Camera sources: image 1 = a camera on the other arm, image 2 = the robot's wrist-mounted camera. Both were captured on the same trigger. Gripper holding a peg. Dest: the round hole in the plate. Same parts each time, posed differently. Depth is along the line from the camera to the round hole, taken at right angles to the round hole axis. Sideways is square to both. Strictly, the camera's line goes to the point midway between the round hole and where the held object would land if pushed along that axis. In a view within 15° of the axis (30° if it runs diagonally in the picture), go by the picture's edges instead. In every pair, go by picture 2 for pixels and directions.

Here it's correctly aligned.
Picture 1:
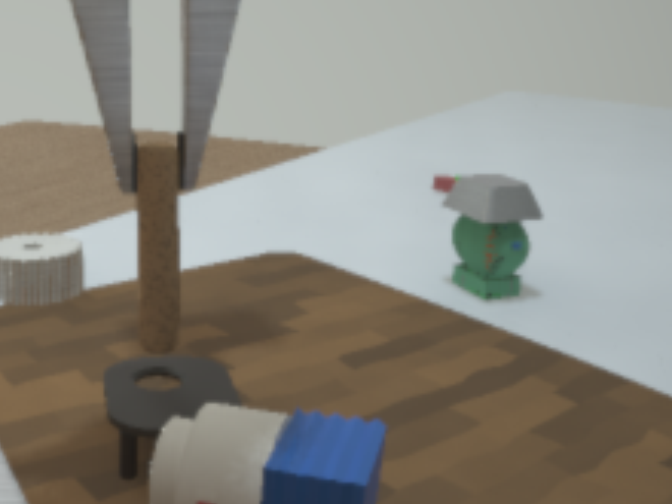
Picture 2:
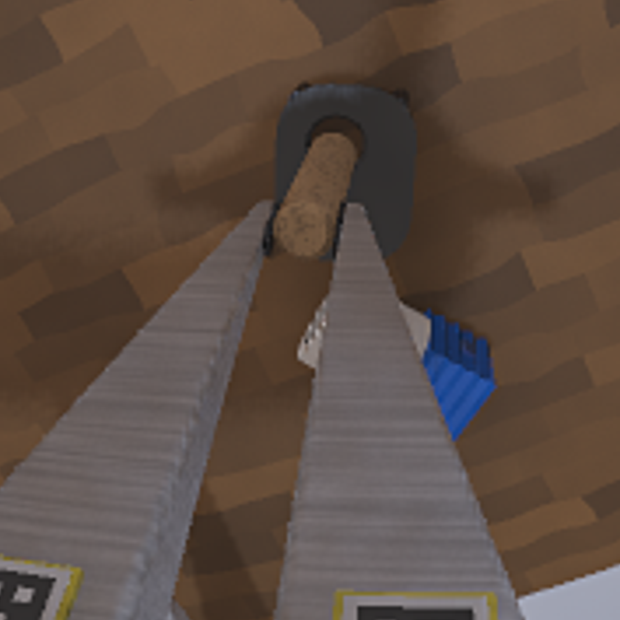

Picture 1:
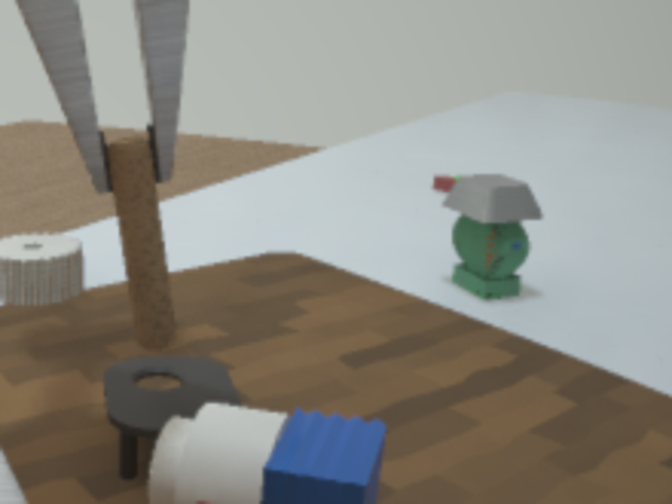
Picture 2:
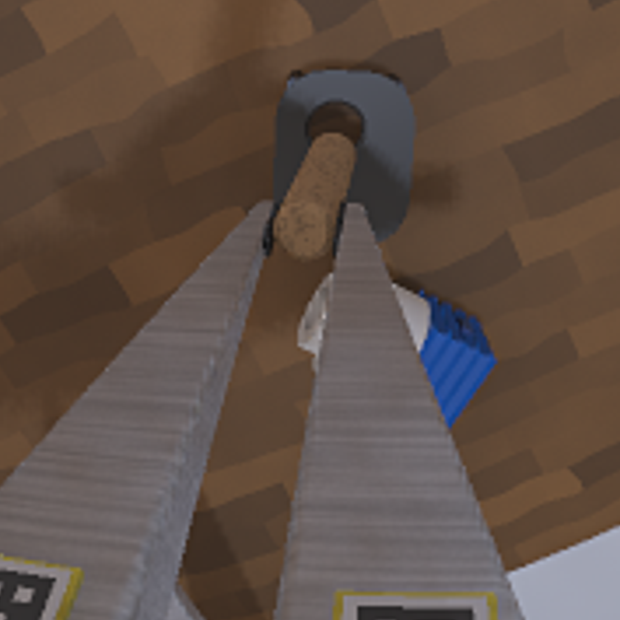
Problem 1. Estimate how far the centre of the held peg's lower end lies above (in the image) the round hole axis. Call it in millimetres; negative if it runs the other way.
-3.5
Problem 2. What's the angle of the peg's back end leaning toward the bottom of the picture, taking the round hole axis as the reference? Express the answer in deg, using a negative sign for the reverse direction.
0
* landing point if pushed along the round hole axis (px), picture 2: [331, 142]

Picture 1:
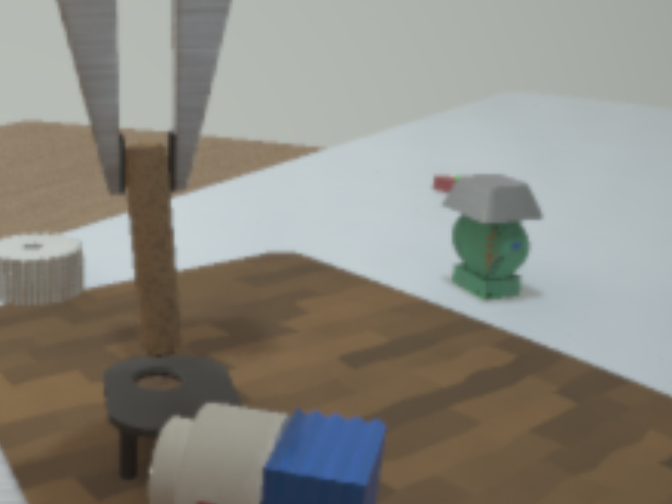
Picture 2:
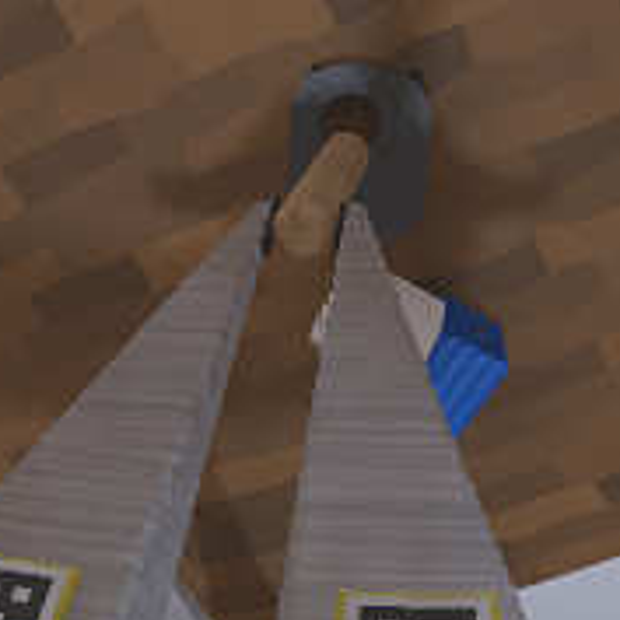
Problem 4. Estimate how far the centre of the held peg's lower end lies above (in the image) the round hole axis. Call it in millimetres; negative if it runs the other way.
-5.2
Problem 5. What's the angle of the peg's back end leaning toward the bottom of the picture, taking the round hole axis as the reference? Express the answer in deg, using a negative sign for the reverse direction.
0
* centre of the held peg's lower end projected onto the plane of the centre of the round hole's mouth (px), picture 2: [350, 143]

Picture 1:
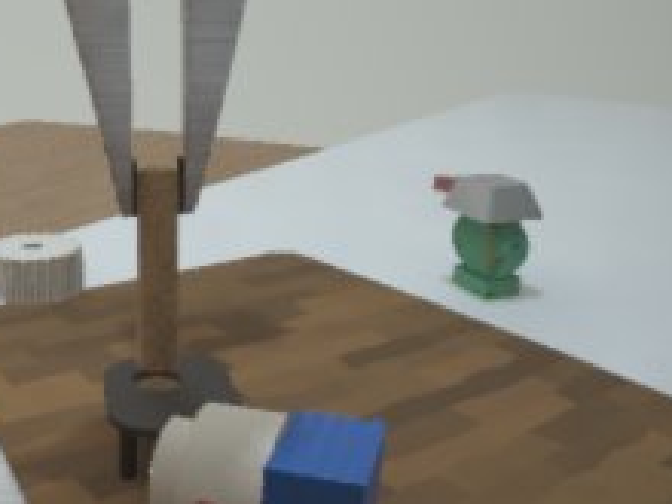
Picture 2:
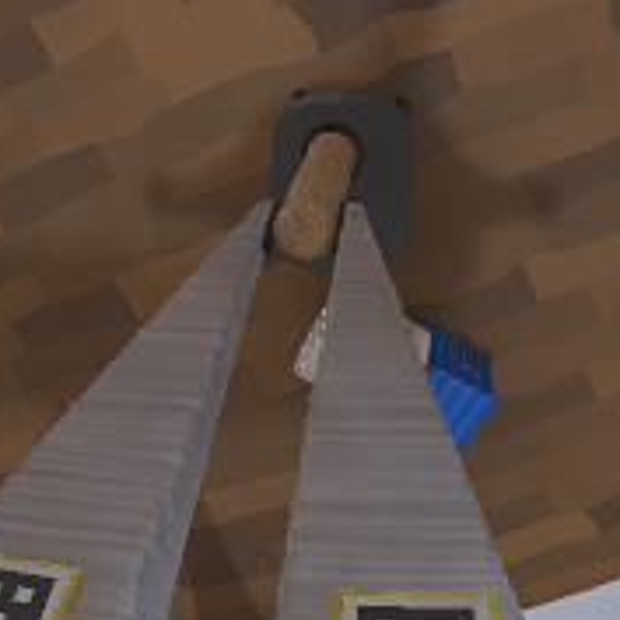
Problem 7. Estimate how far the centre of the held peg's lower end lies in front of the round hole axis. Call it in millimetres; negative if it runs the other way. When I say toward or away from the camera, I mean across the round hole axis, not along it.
+0.8
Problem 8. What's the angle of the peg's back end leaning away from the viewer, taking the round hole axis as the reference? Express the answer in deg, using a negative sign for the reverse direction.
0
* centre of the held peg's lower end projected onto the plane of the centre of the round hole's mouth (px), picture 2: [333, 151]

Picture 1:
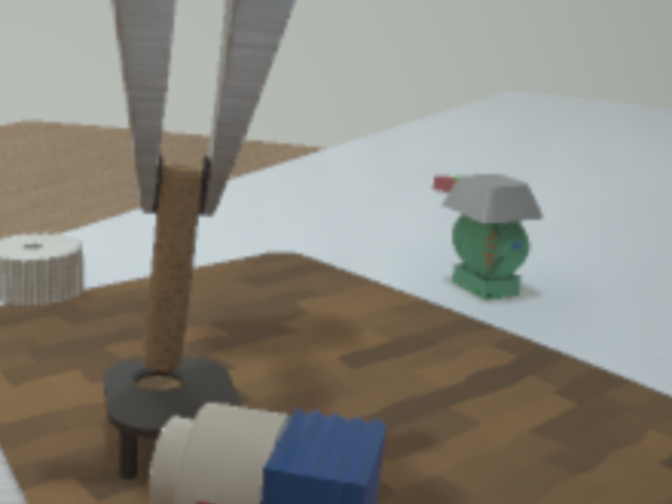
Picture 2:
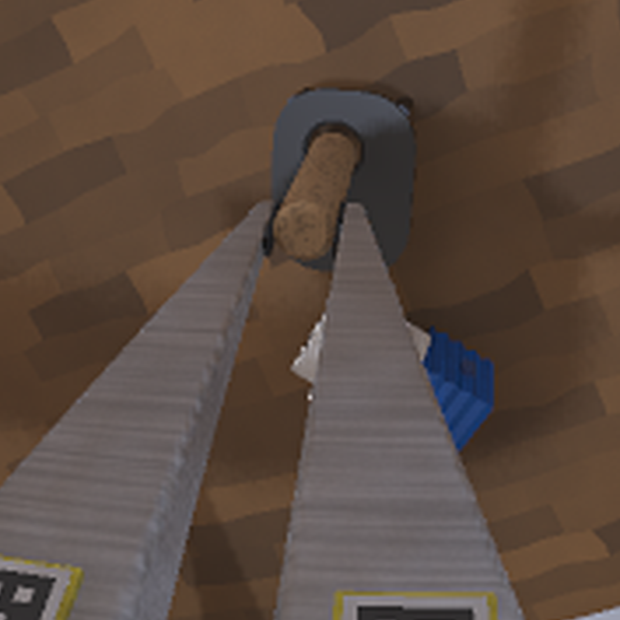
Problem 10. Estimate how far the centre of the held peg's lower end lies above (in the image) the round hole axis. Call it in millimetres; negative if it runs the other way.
+0.1
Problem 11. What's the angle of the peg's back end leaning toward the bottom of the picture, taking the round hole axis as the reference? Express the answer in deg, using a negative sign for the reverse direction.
+2
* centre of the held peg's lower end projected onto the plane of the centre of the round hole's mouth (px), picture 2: [335, 151]

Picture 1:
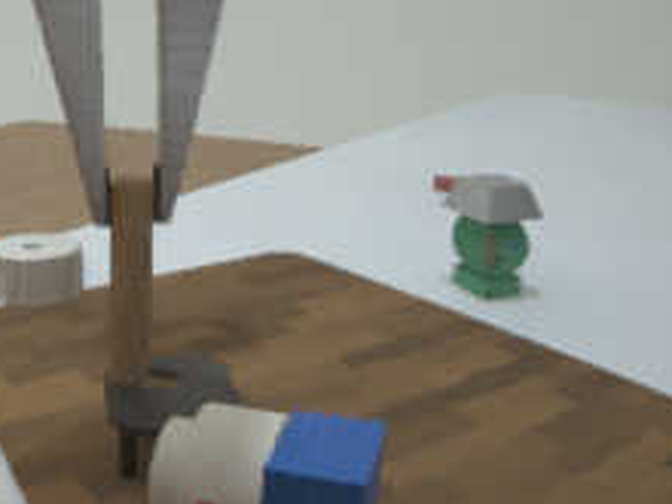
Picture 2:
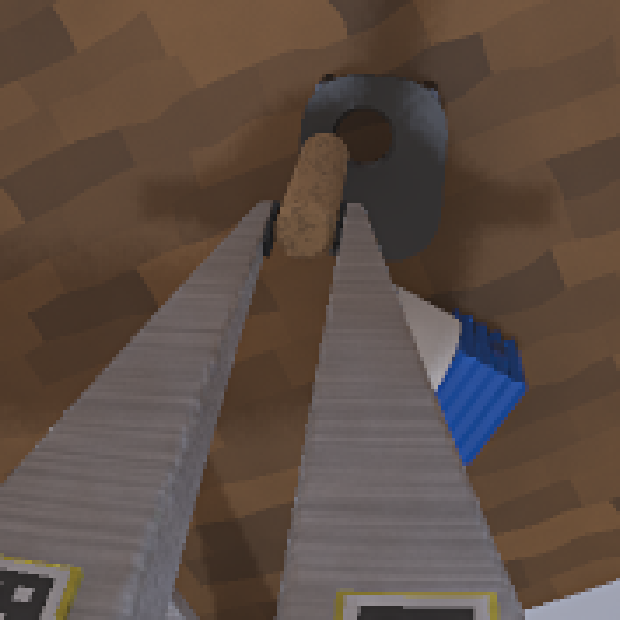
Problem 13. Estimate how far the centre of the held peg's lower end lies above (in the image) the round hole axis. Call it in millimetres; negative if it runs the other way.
-4.0
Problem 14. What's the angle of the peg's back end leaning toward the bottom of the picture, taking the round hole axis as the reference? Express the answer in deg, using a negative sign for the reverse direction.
0
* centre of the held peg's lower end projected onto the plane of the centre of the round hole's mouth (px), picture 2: [325, 152]
